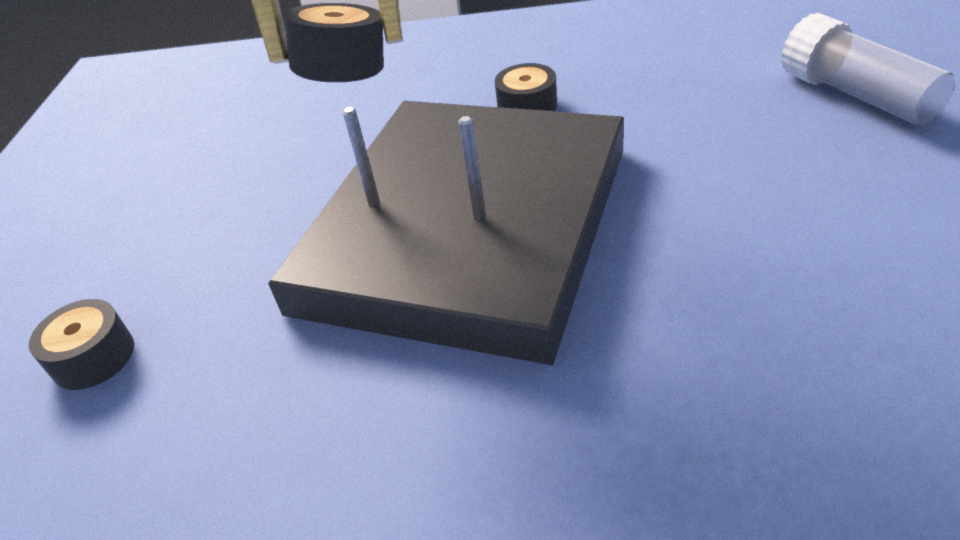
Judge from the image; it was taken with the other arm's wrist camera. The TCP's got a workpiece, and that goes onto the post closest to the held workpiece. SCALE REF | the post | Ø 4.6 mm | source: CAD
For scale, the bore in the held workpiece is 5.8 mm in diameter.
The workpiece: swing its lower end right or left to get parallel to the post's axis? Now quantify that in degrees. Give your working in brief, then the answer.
Lower end at (337, 68)
10 mm back along its center line: (335, 34)
If it were straight, that would be at (328, 37)
The difference has a component of 6.8 px right
At about 3.4 px/mm, that's 6.8 / 3.4 = 2.0 mm
Its top leans asin(2.0 / 10) = 12° that way, so its lower end points left
Final answer: Right, 12°

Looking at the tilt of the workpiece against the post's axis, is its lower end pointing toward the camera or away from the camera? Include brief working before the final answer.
If it were straight, the workpiece would be seen about 64° from end-on
It's seen about 72° from end-on
Its top leans 72 - 64 = 8° away from the camera, so its lower end points toward the camera
Final answer: Toward

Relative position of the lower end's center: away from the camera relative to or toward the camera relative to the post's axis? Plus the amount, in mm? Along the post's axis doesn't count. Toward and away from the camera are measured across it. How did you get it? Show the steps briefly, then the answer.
Lower end at (337, 68), post at (348, 109)
Gap along the axis ≈ 20.9 mm
Pushed straight on, it lands at (353, 127)
Its miss has a component of 18.1 px toward the camera
Scale that way ≈ 1.53 px/mm
Offset = 18.1 / 1.53 = 11.8 mm
Final answer: Toward, 11.8 mm

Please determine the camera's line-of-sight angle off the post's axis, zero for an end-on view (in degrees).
61°
